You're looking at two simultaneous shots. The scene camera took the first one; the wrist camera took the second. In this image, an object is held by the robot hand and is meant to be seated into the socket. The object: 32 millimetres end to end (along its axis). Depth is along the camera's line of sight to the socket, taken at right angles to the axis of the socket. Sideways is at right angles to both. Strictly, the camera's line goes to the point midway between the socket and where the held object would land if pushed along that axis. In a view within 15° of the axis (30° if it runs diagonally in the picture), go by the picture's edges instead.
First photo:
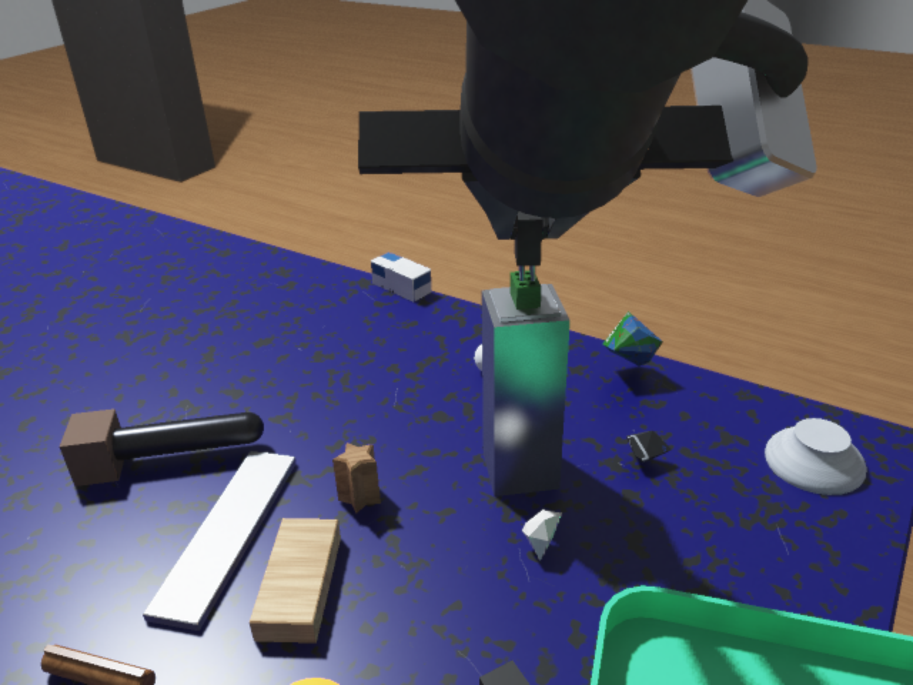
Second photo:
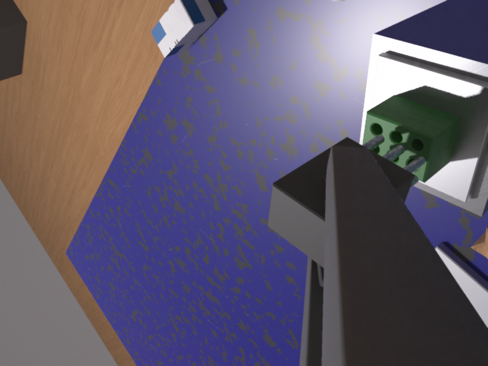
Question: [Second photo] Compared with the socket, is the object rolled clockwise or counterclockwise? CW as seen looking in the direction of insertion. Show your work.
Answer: Across its tip, its midline runs from (375, 146) to (420, 171)
Matched to the socket, that would run from (374, 149) to (421, 168)
So it's rolled about 7° clockwise
=> clockwise
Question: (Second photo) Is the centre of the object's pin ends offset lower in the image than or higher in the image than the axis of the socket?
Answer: lower
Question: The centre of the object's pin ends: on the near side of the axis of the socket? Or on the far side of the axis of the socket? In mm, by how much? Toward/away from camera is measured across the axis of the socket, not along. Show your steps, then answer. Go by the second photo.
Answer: The second photo: tip at (397, 158), socket at (394, 147)
The first photo: tip at (526, 275), socket at (525, 278)
Let g be the gap along the axis, d the offset away from the second photo's camera, and s the offset downward in the second photo
s ≈ 2.4 mm
In the second photo it looks 0.9 mm out along the axis: 0.65 g + 0.76 d - 0.01 s = 0.9
In the first photo it looks 0.5 mm across the axis (right is positive): -0.91 d - 0.41 s = 0.5
Solving: g = 3.3 mm, d = -1.6 mm
=> near side, 1.6 mm
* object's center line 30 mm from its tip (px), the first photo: (528, 216)
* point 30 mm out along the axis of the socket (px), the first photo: (526, 221)
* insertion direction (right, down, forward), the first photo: [0.03, 0.84, 0.54]
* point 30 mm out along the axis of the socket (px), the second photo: (308, 207)
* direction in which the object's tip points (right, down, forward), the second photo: [0.71, -0.43, 0.55]
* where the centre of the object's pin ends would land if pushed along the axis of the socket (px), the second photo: (405, 152)
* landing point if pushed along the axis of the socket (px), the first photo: (526, 281)
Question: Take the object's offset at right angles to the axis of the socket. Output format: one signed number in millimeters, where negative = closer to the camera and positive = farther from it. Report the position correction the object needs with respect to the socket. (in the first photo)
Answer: 2.9
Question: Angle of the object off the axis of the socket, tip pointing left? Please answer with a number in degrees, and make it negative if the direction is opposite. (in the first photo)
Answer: 0
